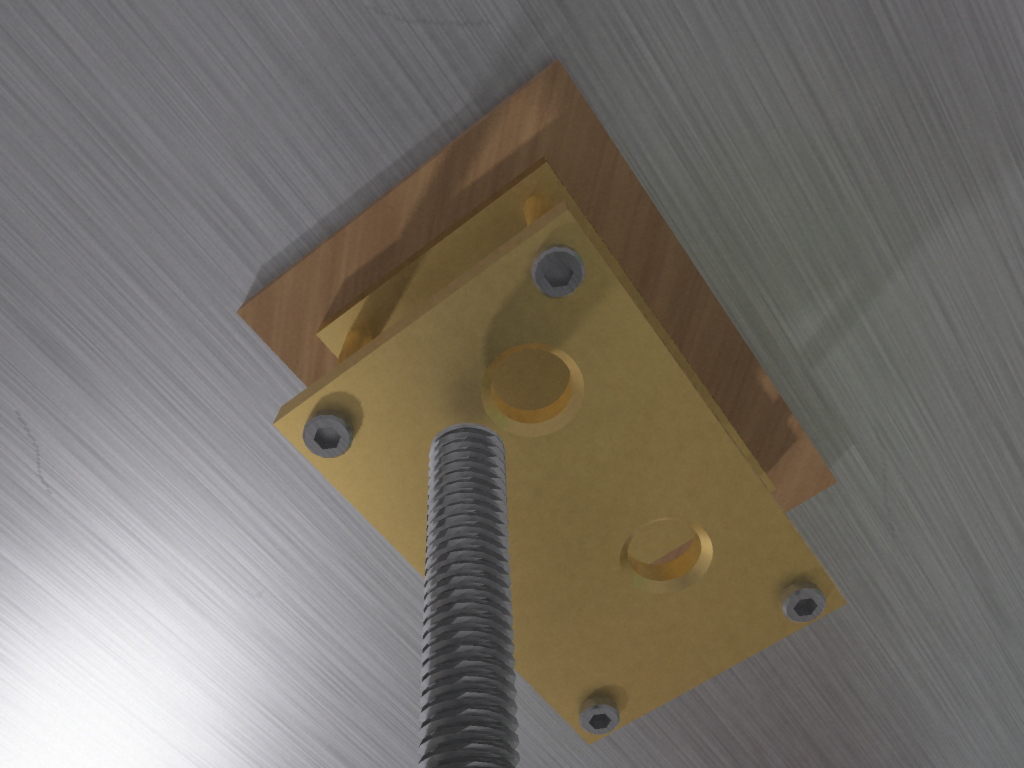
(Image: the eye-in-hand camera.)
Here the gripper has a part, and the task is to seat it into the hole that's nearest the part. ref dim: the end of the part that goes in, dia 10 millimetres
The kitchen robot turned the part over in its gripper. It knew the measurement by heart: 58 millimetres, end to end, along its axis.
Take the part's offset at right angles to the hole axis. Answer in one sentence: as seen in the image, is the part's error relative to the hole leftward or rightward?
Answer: Its error is leftward.

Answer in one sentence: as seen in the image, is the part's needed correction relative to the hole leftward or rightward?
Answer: Its needed correction is rightward.

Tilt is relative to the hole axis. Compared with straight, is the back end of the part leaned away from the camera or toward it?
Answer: Away from the camera

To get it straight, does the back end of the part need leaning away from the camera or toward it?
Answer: Toward the camera

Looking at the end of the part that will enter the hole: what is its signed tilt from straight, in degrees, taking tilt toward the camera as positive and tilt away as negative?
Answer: 19°

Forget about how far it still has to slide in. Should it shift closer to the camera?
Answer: Yes

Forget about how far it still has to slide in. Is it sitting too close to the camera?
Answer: No

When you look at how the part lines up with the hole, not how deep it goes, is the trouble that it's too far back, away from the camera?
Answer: Yes
